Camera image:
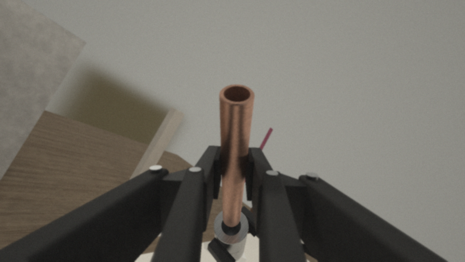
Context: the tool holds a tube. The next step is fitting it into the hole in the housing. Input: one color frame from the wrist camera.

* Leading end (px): (231,217)
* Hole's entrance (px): (231,225)
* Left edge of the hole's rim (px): (221,224)
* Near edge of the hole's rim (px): (230,235)
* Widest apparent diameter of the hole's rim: 20 px
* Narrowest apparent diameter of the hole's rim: 20 px
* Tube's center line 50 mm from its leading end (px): (232,187)
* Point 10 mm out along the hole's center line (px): (231,220)
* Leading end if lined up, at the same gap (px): (231,220)
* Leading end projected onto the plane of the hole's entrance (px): (231,223)

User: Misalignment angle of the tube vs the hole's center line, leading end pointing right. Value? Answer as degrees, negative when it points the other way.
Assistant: 0

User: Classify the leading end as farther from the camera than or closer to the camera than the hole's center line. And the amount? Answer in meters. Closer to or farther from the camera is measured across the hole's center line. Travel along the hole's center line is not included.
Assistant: Farther, 0.0019 m

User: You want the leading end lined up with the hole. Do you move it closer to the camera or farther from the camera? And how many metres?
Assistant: Closer, 0.0019 m
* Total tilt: 0°
